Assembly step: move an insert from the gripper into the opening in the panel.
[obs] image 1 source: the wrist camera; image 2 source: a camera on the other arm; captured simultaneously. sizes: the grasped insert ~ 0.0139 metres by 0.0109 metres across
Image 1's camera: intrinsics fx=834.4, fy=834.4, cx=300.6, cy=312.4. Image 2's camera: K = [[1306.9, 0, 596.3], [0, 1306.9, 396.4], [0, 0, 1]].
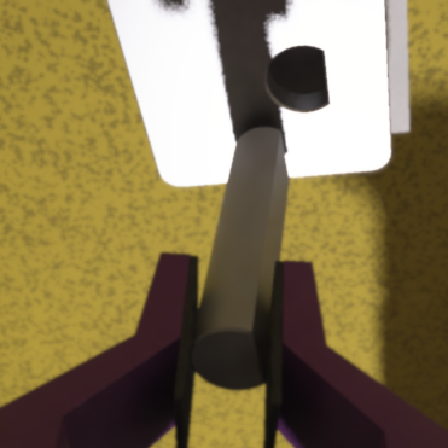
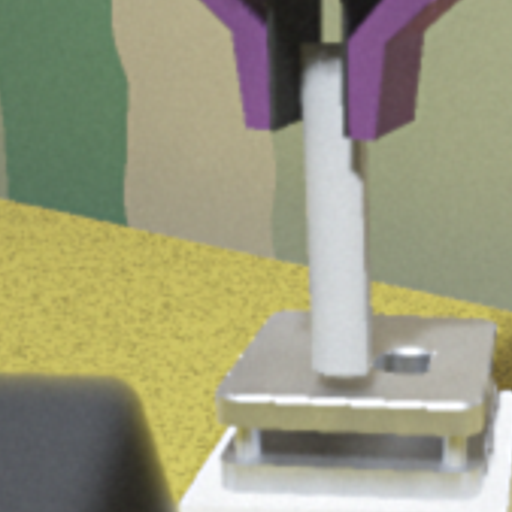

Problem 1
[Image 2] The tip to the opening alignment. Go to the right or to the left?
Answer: right
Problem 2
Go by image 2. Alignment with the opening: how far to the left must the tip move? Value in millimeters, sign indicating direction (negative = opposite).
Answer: -11.4
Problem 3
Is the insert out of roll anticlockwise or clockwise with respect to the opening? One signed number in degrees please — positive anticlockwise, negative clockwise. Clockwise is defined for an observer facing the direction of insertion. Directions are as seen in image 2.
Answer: 2
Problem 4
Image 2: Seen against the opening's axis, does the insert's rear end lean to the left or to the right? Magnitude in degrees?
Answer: left, 1 degree
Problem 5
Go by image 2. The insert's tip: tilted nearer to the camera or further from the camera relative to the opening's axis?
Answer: nearer
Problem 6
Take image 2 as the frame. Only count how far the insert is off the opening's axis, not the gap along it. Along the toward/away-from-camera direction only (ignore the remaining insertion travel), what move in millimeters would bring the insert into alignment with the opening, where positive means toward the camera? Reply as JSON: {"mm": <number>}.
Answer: {"mm": -13.6}
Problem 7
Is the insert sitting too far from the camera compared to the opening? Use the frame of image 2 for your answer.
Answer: No
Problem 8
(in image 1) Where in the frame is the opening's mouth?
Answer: [303, 80]
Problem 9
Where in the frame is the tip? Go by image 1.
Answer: [266, 155]
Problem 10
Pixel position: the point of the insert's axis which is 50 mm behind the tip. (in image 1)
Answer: [240, 316]
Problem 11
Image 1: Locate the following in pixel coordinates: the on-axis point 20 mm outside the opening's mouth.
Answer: [303, 142]
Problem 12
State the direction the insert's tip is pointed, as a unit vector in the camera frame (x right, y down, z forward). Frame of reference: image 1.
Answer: [0.05, -0.67, 0.74]
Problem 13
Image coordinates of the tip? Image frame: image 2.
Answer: [349, 368]
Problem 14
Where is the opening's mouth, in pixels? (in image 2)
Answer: [408, 361]
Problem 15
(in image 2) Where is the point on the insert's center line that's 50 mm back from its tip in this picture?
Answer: [340, 102]
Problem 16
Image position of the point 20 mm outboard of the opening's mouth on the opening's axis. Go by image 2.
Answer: [407, 266]
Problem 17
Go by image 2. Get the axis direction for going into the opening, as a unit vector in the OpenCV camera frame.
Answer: [-0.05, 0.94, 0.35]
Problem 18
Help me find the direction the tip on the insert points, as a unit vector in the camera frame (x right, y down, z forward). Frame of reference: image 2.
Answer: [-0.01, 0.97, 0.24]
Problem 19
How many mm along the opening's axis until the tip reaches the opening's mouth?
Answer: 3.2 mm
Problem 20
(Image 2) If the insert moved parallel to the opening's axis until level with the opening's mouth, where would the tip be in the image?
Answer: [349, 384]
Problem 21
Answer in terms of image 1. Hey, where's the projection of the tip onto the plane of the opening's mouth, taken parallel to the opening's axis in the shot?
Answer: [267, 146]
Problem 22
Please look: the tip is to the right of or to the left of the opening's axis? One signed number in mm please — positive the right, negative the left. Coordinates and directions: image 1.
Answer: -7.0
